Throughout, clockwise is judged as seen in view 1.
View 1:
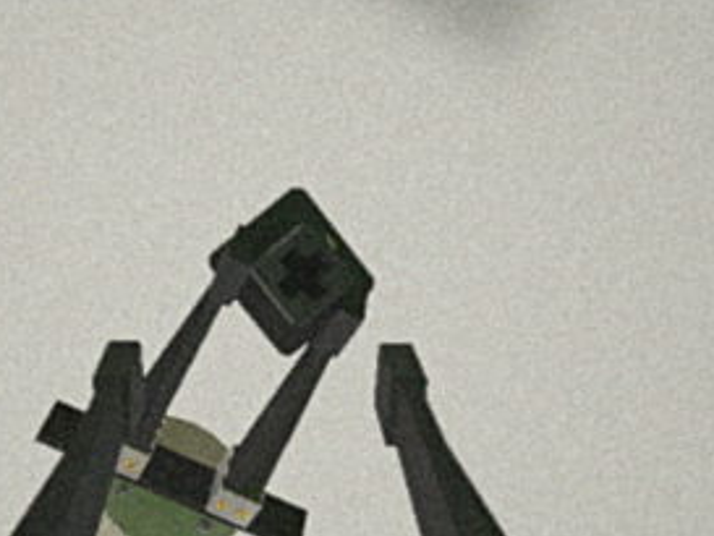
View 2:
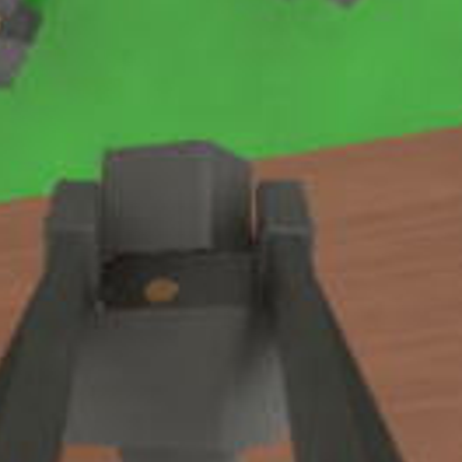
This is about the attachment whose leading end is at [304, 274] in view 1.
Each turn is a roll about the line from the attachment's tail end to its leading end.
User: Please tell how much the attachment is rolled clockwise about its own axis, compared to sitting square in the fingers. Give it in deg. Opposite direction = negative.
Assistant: 26
